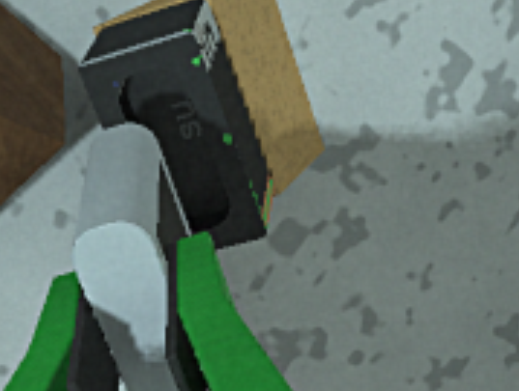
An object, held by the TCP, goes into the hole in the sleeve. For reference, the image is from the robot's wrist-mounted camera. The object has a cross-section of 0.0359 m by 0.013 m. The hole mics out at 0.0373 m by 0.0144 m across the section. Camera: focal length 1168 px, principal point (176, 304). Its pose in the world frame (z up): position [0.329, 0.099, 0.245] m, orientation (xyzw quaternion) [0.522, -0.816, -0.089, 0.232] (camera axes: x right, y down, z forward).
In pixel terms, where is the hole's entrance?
(175, 153)

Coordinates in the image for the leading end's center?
(146, 211)

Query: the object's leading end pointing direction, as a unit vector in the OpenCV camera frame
[0.00, -0.49, 0.87]

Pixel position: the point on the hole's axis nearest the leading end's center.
(156, 207)

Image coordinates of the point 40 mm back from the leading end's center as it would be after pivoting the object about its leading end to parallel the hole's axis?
(104, 329)

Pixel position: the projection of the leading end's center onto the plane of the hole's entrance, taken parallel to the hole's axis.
(166, 156)

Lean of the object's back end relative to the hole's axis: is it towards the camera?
Yes

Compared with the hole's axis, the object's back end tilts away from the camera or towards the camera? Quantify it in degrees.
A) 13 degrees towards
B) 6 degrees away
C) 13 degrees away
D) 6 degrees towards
D

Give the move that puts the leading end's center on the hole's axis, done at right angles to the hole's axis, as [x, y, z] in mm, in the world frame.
[0.2, -1.9, 1.0]

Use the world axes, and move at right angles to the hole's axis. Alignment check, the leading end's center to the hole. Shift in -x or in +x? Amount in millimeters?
+x, 0.2 mm

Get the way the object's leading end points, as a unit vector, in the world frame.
[-0.01, -0.30, -0.95]

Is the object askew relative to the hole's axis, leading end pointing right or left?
Left

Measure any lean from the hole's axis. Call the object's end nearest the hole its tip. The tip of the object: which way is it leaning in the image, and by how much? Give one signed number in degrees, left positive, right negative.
7°

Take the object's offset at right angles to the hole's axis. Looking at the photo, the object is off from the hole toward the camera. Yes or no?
No

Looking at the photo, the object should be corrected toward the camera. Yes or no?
Yes

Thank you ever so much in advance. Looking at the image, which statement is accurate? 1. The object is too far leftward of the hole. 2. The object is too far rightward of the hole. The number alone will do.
1

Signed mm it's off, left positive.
1.6 mm
